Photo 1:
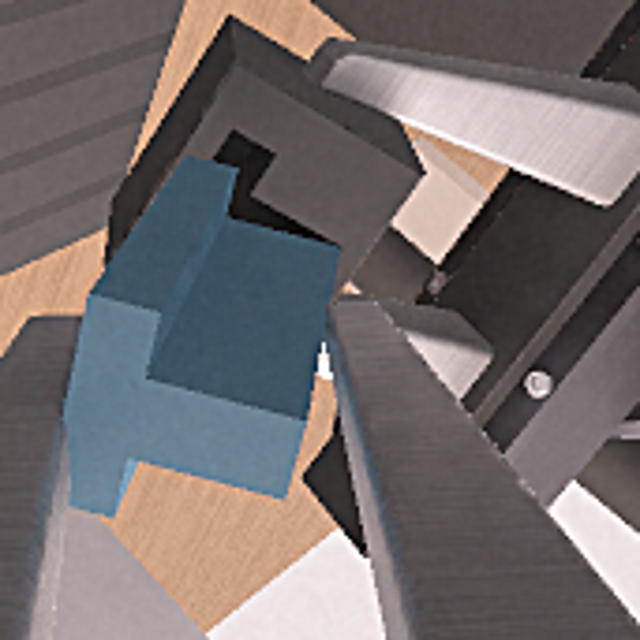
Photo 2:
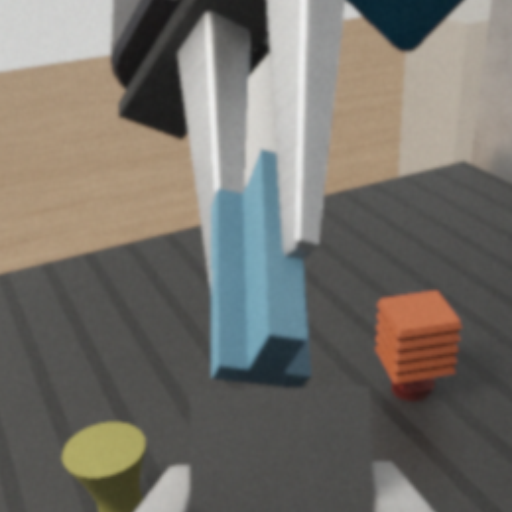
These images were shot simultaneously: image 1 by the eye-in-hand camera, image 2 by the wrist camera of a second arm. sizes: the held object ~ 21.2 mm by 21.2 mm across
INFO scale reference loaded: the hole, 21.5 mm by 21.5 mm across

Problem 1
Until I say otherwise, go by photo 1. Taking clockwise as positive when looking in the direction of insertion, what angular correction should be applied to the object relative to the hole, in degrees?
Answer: 19°
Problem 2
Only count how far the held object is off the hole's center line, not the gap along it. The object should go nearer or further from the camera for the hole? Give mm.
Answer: Further, 1.7 mm.
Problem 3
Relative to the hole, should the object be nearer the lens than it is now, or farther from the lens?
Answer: Farther
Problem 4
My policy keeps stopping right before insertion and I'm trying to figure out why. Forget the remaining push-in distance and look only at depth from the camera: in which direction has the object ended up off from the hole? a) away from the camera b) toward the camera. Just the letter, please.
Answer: b
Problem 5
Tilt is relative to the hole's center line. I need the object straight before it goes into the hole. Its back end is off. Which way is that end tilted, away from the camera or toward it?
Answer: Toward the camera.
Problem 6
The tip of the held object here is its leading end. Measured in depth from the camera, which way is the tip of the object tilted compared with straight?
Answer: Away from the camera
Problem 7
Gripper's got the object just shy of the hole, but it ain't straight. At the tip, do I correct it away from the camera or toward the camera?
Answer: Toward
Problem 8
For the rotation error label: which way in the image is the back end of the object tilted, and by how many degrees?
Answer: Left, 10°
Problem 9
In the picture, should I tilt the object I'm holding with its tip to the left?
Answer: Yes
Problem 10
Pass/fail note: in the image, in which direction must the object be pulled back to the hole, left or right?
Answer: Right
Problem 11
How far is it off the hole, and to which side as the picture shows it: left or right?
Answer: 1.3 mm to the left
